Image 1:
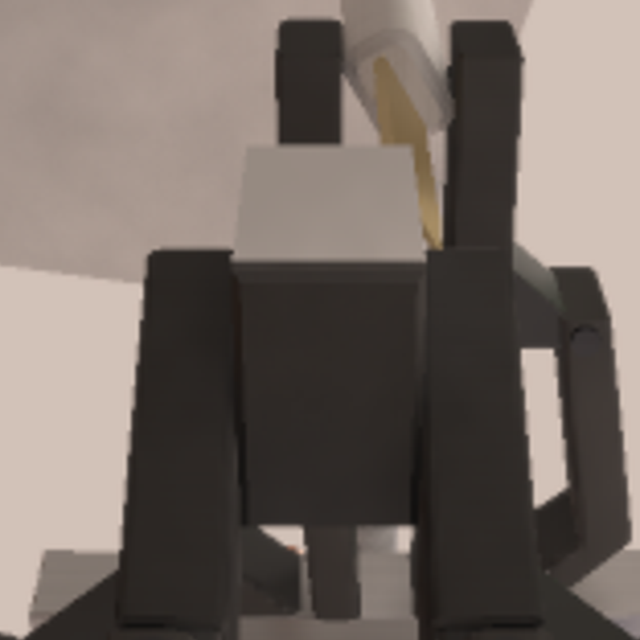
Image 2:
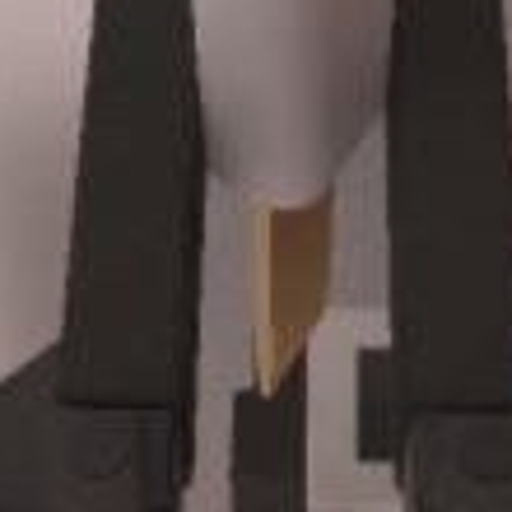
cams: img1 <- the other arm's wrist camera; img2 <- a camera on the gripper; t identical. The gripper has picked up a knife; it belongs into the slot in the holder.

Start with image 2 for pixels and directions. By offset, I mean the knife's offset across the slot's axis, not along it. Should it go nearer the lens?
No
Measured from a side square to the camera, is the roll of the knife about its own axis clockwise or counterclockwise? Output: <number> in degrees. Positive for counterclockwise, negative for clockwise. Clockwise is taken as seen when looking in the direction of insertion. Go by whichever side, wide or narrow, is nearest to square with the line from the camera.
-30
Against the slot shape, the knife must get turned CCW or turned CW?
CCW
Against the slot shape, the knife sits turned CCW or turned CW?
CW
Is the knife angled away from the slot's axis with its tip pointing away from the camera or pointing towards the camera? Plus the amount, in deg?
0°
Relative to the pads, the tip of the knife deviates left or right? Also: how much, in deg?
0°
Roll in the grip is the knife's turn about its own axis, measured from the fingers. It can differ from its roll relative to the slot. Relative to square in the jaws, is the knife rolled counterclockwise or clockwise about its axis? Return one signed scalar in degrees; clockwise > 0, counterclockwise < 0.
29
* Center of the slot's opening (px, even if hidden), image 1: [329, 265]
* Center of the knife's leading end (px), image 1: [414, 216]
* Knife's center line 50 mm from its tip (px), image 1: [396, 69]
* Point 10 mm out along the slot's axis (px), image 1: [329, 222]
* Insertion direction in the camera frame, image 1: [0.00, 0.50, -0.87]
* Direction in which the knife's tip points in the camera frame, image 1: [0.00, 0.50, -0.87]
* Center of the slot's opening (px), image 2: [377, 403]
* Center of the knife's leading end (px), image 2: [293, 352]
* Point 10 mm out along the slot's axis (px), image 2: [381, 364]
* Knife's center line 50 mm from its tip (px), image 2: [296, 66]
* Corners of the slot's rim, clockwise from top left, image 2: [356, 346], [396, 346], [399, 462], [357, 462]
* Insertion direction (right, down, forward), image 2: [-0.01, 0.59, 0.80]
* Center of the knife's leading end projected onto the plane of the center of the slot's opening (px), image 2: [293, 430]
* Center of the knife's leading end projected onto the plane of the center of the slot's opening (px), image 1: [424, 296]
